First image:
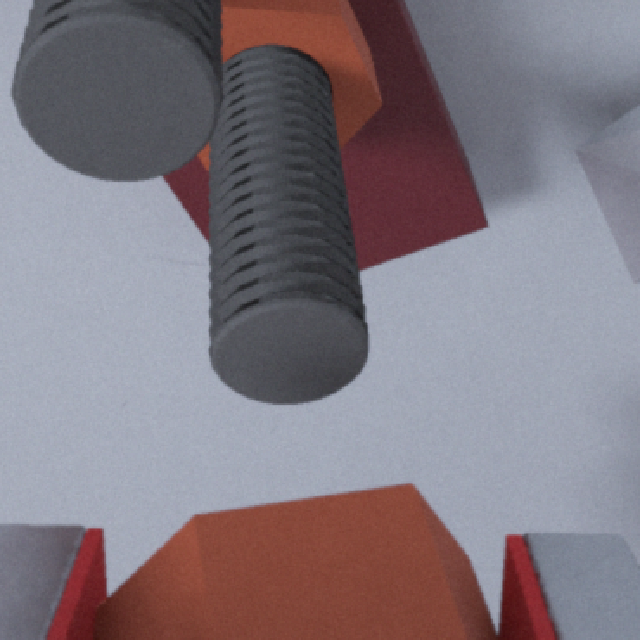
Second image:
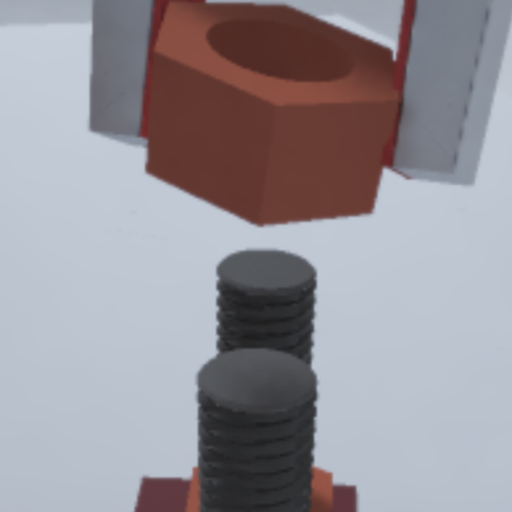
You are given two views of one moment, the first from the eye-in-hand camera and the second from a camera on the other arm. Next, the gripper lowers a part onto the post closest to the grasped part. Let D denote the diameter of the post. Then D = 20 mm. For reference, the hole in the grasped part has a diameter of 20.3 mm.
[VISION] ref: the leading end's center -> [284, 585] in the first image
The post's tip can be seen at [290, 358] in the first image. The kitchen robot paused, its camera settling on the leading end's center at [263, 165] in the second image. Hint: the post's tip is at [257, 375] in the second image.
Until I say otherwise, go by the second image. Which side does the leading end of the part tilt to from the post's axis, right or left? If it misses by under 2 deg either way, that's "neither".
Left
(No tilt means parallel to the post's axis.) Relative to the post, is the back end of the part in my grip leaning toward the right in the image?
Yes
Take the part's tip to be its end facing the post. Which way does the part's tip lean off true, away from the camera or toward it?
Away
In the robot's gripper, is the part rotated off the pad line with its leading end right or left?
Left
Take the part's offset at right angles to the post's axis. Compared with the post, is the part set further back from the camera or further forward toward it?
Further back
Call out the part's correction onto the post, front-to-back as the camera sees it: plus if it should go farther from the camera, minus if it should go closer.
-6 mm
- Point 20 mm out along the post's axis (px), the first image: [302, 505]
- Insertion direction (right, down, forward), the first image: [-0.07, -0.67, 0.74]
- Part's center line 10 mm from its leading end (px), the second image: [273, 99]
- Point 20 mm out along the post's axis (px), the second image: [260, 258]
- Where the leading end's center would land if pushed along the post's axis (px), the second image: [259, 356]
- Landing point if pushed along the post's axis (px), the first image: [269, 327]
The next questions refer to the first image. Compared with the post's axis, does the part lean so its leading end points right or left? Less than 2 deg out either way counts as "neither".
Left
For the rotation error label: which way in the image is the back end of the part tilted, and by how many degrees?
Right, 9°
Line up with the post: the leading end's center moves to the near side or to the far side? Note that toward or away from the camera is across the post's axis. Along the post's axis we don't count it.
Far side
